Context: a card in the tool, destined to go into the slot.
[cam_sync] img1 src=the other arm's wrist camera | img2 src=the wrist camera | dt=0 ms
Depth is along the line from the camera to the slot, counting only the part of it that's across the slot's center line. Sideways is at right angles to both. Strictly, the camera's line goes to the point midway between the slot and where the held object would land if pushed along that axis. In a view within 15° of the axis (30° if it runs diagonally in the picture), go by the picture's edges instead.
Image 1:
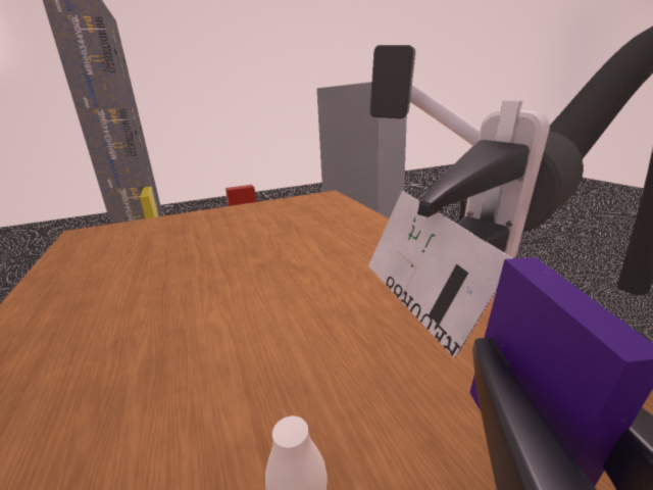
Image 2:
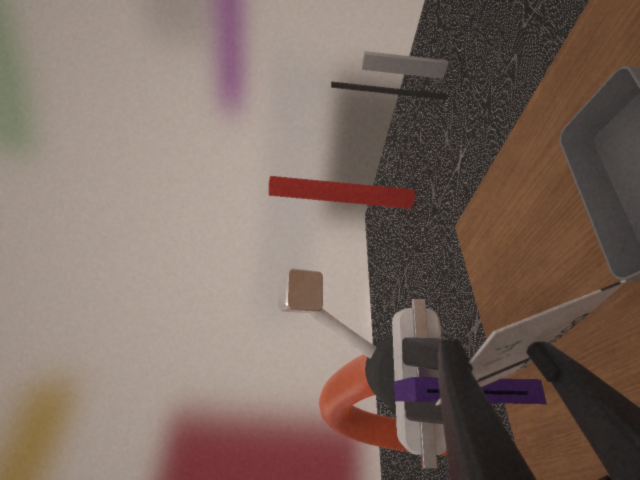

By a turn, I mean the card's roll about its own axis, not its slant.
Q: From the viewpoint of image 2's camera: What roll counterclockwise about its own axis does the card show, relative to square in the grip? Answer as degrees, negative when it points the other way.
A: +20
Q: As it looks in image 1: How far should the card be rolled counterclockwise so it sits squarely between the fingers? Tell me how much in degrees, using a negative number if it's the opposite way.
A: +20
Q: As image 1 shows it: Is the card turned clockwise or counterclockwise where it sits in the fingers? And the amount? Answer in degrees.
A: 20° clockwise
